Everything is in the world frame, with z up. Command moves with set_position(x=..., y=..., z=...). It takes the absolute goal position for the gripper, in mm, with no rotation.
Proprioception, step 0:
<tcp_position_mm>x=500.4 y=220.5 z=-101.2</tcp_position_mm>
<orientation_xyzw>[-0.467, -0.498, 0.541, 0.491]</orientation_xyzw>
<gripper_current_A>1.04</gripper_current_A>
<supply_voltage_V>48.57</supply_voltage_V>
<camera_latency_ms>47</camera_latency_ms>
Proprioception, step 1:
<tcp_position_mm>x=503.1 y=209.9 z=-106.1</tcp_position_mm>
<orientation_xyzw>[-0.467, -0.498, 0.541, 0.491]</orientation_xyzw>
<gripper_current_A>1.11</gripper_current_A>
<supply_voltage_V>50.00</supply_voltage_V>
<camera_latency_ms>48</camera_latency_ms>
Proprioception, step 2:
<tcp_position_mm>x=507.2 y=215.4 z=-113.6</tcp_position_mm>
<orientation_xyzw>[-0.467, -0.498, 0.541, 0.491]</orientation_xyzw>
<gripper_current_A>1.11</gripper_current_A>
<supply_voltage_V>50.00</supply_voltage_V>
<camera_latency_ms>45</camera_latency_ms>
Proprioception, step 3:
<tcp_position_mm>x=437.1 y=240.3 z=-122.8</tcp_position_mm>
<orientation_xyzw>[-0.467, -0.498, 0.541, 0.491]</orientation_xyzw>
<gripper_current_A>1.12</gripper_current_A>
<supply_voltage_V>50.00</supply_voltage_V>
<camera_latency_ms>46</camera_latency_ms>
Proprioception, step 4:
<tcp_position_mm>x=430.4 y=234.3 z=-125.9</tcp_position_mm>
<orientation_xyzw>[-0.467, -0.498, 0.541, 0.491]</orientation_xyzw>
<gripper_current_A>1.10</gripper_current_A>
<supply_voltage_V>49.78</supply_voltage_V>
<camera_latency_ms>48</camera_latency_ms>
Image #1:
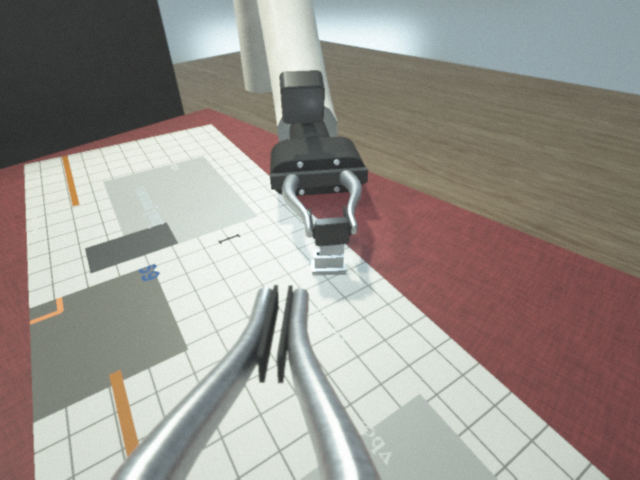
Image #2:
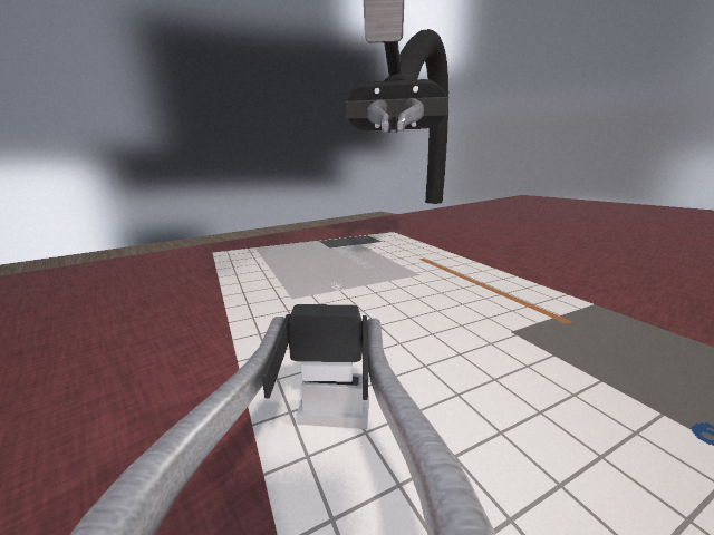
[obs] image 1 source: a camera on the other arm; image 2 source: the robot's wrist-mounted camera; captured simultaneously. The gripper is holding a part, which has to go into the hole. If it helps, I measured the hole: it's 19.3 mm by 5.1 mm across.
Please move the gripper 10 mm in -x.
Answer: set_position(x=420.4, y=234.3, z=-125.9)
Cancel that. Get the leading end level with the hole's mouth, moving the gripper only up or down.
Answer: set_position(x=430.4, y=234.3, z=-126.3)
